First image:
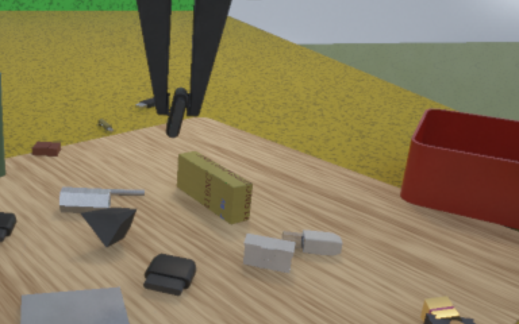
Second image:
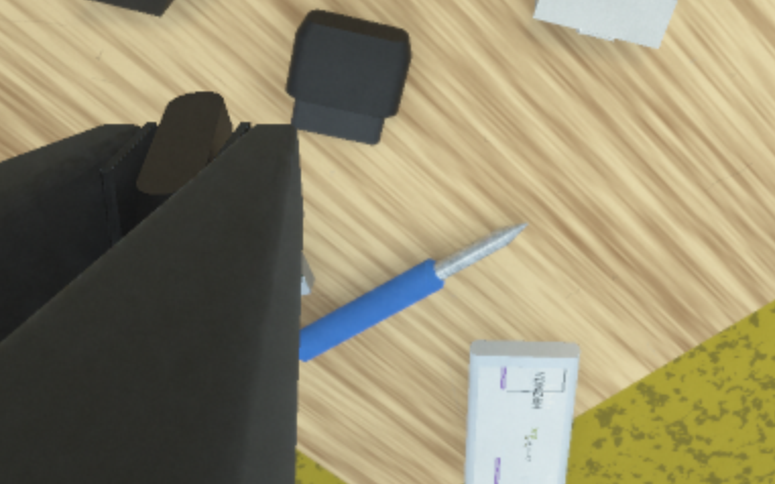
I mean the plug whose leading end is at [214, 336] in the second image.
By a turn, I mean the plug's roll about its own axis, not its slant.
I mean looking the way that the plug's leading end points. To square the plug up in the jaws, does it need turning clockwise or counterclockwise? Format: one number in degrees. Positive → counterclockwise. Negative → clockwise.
-11.2

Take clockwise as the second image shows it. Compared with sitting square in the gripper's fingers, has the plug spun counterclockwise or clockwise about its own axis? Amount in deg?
11.2° counterclockwise
